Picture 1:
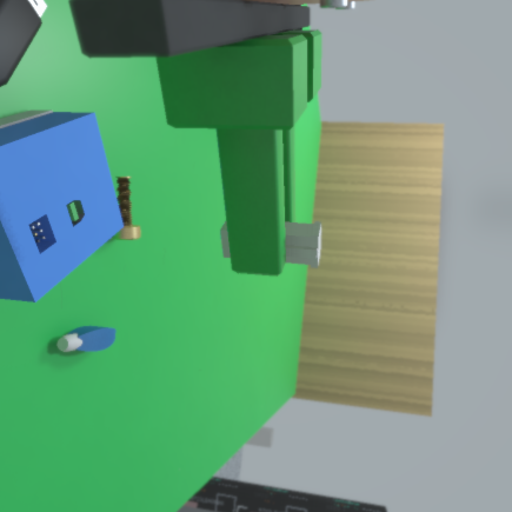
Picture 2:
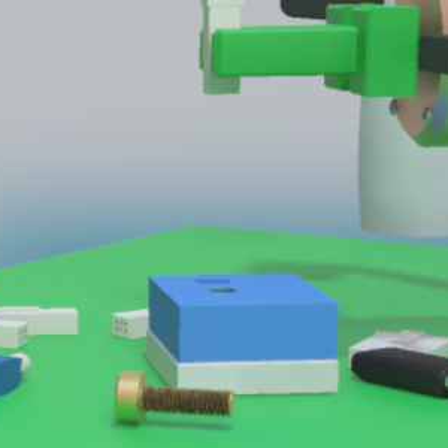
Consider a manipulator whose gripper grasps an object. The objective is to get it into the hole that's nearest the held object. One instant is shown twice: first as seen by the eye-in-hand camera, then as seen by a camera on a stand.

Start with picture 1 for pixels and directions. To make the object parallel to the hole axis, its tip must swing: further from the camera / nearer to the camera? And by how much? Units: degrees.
1° further
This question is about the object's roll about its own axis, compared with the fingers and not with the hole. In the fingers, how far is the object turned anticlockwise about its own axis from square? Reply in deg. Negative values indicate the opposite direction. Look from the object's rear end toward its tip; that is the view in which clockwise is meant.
+3
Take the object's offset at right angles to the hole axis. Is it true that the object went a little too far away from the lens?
Yes
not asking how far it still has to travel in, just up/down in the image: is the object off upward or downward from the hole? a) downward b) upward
b
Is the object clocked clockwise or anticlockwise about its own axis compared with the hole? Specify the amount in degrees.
3° anticlockwise
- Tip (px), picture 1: (224, 237)
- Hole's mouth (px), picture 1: (43, 233)
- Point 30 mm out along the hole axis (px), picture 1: (128, 240)
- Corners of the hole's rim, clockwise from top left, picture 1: (28, 224), (46, 213), (56, 242), (40, 254)
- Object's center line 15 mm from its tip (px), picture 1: (272, 241)
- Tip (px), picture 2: (221, 93)
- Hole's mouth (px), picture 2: (212, 281)
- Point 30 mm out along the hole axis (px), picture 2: (214, 187)
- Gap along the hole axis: 60 mm
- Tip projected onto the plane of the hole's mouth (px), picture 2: (217, 283)
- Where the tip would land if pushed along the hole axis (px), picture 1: (51, 225)
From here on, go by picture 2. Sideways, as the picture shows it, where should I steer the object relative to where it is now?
Further left
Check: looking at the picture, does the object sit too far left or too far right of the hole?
Too far right
